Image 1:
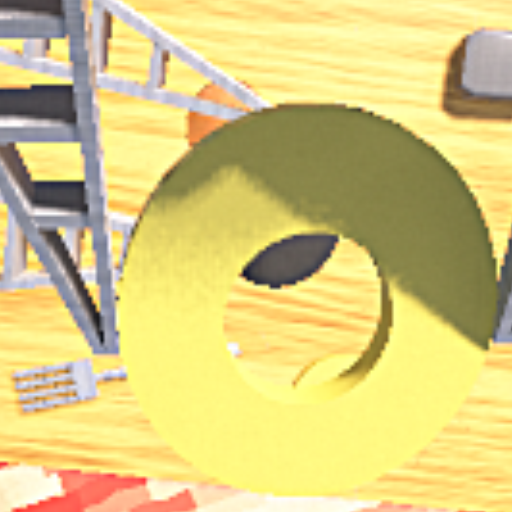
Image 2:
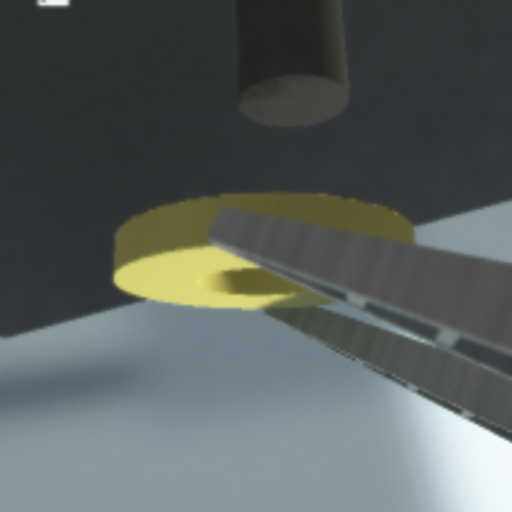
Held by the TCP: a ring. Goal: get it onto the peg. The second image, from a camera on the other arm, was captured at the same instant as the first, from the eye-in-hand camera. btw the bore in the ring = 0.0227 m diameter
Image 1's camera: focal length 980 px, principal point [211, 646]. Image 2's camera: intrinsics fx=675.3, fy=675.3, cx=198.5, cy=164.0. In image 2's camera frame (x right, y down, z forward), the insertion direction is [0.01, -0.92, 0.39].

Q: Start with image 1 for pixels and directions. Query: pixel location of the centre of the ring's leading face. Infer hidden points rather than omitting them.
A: [300, 308]

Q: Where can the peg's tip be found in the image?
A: [278, 220]

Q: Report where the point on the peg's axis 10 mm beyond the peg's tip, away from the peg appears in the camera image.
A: [285, 233]

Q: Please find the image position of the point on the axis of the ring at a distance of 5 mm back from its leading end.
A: [305, 317]

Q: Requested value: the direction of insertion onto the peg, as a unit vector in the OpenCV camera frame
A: [-0.05, -0.55, 0.83]

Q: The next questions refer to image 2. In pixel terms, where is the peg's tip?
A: [293, 102]

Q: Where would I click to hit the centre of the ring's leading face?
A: [261, 240]

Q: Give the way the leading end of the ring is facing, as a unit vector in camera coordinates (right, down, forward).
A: [0.00, -0.93, 0.37]

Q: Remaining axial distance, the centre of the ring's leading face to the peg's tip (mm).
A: 26 mm

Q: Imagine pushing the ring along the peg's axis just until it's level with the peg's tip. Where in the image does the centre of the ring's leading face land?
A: [257, 107]

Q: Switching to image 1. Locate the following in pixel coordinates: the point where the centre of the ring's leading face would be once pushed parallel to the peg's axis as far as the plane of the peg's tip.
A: [281, 265]

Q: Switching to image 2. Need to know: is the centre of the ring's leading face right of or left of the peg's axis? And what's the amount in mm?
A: left, 7 mm

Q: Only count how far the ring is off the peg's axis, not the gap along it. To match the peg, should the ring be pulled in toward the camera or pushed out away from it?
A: Pulled in

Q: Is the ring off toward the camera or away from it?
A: away

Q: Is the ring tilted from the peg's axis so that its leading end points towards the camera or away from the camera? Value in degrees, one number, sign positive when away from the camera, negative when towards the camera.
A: -1

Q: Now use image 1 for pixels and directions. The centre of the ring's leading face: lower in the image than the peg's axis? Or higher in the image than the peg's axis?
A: lower
